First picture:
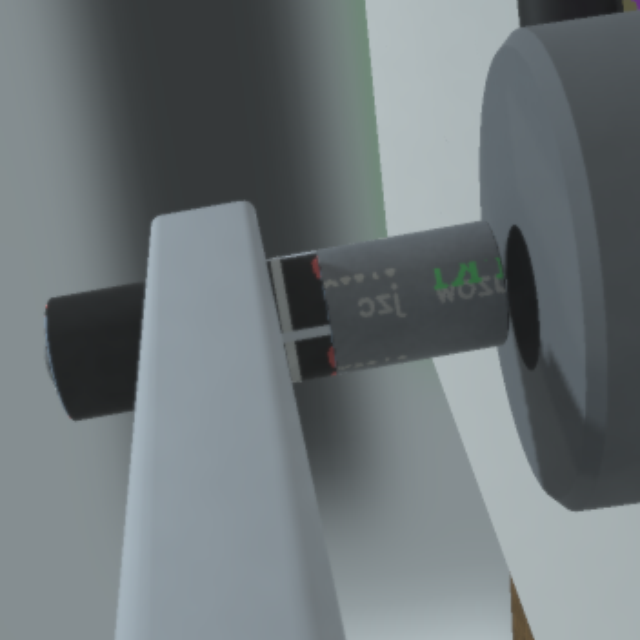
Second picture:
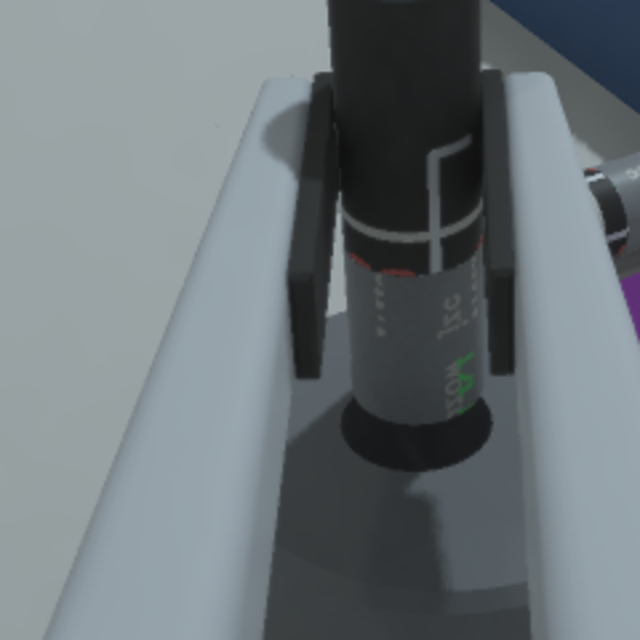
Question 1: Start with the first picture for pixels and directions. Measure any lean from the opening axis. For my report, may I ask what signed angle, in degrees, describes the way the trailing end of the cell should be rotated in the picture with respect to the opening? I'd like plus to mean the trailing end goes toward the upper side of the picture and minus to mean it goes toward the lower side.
+2°
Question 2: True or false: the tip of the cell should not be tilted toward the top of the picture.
True
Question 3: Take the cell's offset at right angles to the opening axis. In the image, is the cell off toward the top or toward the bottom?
Top
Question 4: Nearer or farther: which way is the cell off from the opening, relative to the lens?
Farther
